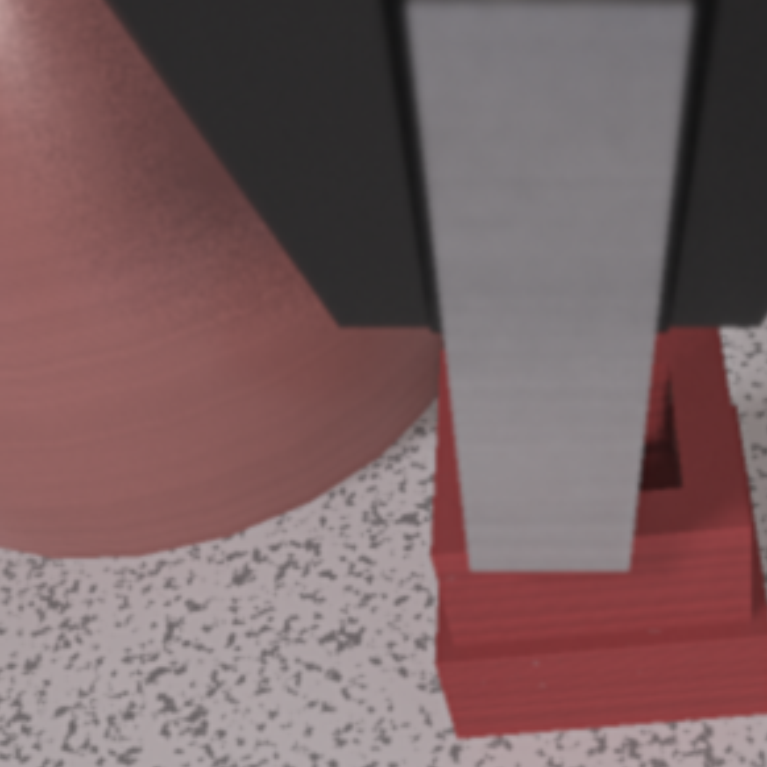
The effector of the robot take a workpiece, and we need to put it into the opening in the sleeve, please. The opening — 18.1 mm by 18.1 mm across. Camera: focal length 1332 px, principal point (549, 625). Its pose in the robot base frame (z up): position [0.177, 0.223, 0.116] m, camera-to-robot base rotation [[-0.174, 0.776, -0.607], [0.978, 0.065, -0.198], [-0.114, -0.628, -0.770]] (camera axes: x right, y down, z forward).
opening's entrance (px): (583, 431)
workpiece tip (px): (549, 503)
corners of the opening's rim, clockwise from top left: (492, 379), (669, 361), (683, 487), (491, 505)
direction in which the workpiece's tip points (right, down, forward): [0.00, 0.44, 0.90]
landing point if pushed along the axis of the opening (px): (552, 522)

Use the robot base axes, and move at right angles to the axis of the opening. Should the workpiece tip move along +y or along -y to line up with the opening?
+y

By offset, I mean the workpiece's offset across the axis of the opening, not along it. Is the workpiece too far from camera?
No

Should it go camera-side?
No.

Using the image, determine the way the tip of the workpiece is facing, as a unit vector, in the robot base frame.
[-0.20, -0.15, -0.97]

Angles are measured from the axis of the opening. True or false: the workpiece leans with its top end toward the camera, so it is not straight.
True

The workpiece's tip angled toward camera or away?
away

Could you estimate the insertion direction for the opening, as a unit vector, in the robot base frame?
[0.00, 0.00, -1.00]

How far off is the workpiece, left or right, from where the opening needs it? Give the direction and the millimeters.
4 mm left

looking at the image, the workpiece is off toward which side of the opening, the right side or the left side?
the left side

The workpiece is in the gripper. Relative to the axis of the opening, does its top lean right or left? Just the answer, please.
right

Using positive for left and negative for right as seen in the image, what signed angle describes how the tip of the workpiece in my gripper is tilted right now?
5°

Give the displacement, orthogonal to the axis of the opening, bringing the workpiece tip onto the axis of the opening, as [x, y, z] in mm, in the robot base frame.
[-12.4, 0.9, 0.0]
